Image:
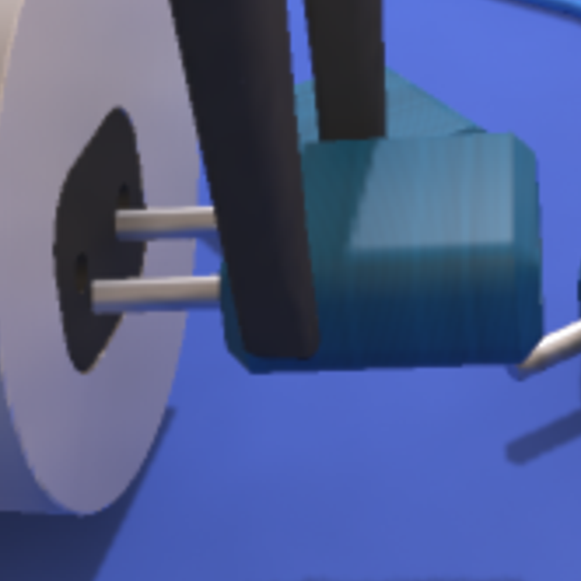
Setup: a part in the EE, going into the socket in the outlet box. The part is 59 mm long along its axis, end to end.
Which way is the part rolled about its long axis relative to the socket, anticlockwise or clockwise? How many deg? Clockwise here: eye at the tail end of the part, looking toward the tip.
0°
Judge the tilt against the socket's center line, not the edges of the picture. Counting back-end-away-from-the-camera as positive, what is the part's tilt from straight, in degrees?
7 degrees
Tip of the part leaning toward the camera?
Yes
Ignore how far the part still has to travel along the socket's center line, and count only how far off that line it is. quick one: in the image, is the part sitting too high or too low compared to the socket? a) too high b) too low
b
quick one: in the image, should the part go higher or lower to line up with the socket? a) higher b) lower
a
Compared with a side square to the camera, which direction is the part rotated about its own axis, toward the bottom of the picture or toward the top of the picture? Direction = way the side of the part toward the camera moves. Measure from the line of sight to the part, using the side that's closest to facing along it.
down
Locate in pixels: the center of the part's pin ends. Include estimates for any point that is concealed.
(104, 260)
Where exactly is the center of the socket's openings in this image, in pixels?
(103, 237)
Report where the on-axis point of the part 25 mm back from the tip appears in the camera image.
(286, 252)
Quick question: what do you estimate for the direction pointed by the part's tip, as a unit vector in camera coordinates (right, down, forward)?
[-0.99, 0.07, 0.13]
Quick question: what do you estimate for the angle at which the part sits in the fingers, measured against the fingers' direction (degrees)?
90
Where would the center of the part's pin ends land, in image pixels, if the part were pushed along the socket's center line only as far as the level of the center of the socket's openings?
(92, 260)
